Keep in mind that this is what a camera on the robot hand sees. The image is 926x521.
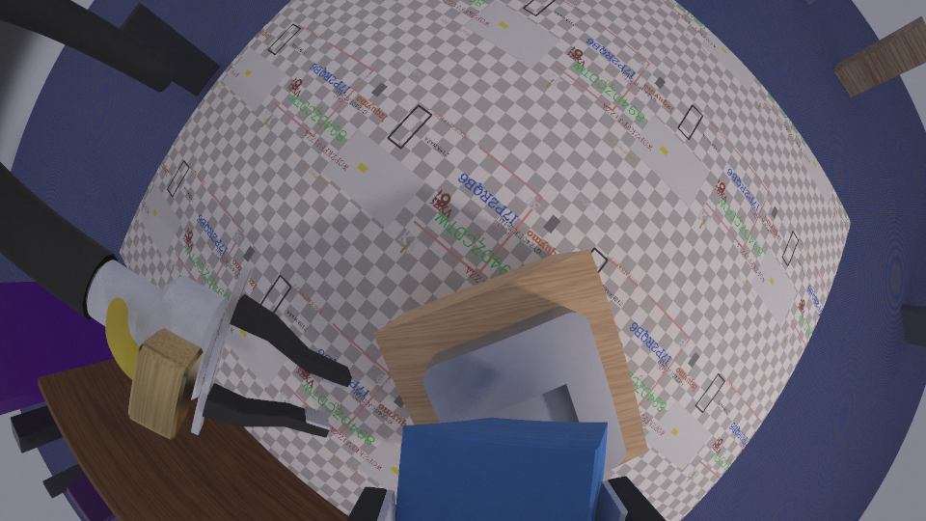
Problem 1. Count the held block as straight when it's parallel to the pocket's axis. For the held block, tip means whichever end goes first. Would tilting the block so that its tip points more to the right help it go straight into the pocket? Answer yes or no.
no
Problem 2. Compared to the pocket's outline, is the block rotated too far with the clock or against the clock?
with
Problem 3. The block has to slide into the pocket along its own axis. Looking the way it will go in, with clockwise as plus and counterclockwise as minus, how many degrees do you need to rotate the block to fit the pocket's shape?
-21°
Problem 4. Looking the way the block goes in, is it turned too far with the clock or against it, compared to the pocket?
With it
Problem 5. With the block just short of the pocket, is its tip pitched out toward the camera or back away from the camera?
Back away from the camera
